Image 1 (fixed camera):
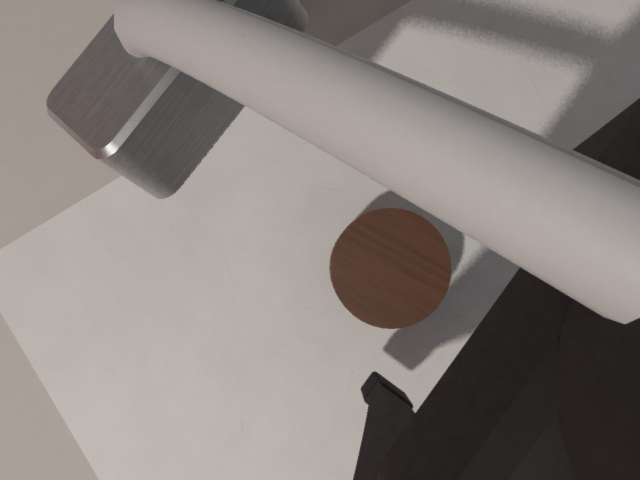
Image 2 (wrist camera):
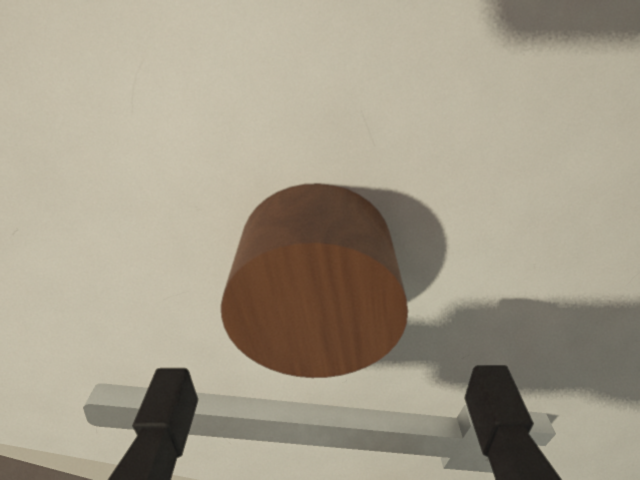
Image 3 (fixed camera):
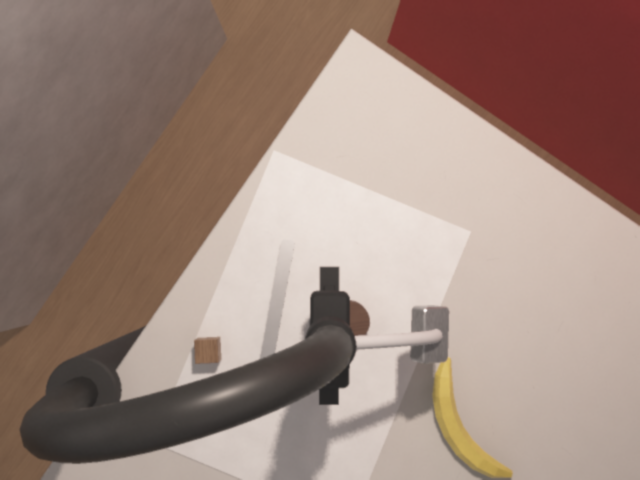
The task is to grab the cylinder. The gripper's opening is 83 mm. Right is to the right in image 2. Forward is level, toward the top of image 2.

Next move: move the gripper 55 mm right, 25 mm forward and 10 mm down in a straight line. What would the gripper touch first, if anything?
The cylinder
